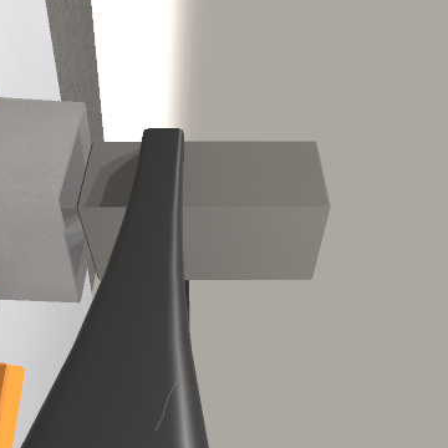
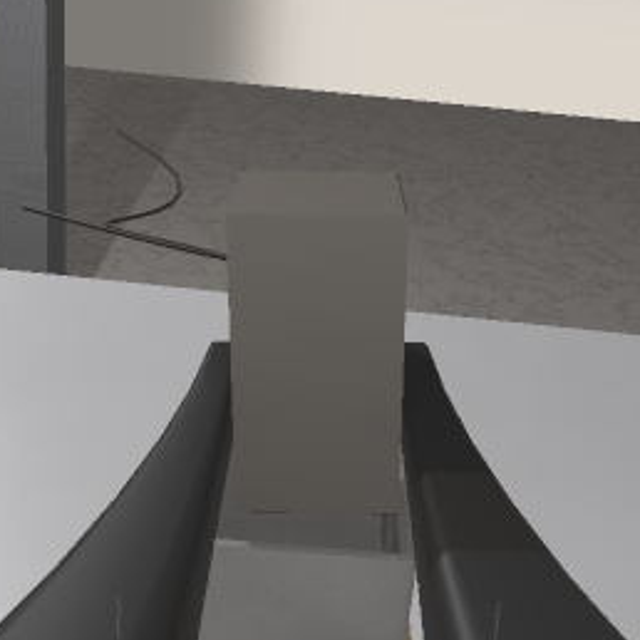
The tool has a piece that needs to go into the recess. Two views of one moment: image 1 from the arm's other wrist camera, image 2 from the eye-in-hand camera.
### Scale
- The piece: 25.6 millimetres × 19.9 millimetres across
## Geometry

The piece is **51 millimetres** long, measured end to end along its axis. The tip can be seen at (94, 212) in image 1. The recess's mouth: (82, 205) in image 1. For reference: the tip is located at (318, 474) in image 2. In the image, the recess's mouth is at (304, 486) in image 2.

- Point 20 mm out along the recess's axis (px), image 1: (170, 209)
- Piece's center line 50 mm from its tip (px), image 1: (311, 212)
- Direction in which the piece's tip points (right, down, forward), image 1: [-1.00, 0.00, 0.00]
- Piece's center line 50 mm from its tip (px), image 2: (318, 195)
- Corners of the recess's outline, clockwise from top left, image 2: (223, 434), (391, 448), (401, 547), (202, 531)
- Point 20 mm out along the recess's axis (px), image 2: (314, 382)
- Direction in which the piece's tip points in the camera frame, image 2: [0.00, 0.96, 0.29]
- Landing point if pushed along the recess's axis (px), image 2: (316, 488)
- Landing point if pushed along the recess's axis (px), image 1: (82, 212)
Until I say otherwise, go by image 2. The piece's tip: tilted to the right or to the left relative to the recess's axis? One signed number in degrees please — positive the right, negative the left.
5
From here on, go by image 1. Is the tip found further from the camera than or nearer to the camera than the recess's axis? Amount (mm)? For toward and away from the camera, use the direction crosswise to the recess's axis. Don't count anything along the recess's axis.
Further, 1 mm
